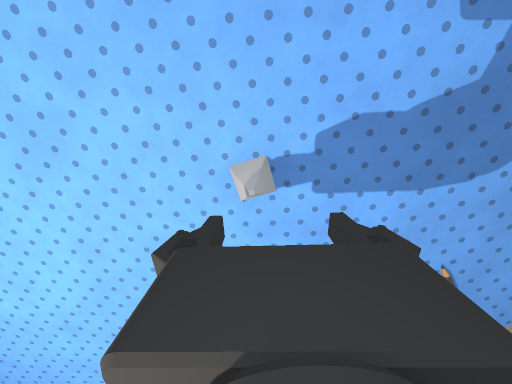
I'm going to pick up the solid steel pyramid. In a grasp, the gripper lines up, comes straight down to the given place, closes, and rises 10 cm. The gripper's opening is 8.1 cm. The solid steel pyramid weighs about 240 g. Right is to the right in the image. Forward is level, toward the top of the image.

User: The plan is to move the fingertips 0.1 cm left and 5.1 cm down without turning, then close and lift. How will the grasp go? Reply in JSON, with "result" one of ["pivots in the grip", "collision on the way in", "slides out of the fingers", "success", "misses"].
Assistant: {"result": "slides out of the fingers"}

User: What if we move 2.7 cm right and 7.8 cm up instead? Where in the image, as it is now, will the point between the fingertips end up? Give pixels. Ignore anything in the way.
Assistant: (366, 333)

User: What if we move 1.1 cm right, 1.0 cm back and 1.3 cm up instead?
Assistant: (292, 246)

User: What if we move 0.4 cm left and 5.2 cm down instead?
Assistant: (268, 199)

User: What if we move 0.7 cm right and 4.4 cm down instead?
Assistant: (279, 202)

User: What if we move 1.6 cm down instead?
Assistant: (274, 215)

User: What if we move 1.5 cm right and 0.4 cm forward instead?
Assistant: (295, 220)

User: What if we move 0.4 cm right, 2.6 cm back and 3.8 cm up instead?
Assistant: (285, 292)

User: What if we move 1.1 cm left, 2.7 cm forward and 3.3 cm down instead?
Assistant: (261, 179)
